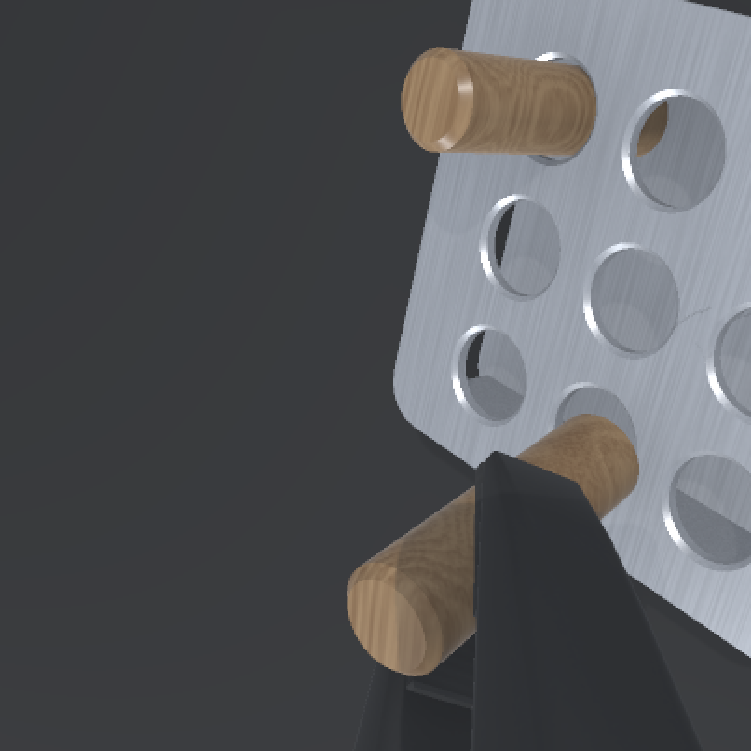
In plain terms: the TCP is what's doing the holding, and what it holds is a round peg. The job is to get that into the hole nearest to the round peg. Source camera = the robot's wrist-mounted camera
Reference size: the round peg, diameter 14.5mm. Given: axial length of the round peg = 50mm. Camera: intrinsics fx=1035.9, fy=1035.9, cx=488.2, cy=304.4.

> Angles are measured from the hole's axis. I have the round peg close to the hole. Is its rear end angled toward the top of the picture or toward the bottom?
Bottom
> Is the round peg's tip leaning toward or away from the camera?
It's leaning away from the camera.
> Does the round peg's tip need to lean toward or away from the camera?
It needs to lean toward the camera.
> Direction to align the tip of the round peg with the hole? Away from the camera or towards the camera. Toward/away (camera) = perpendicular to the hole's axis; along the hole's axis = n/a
away
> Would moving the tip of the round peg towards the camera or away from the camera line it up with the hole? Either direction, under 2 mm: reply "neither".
away
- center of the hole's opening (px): (590, 437)
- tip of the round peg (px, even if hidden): (600, 455)
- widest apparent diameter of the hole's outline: 102 px
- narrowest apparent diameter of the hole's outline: 78 px
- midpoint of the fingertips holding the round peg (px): (488, 516)
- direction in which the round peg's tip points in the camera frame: [0.57, -0.28, 0.77]
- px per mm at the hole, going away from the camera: 4.9
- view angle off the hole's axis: 39.5°
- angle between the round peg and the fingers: 39.2°
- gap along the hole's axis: 4.8 mm
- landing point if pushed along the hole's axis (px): (619, 449)
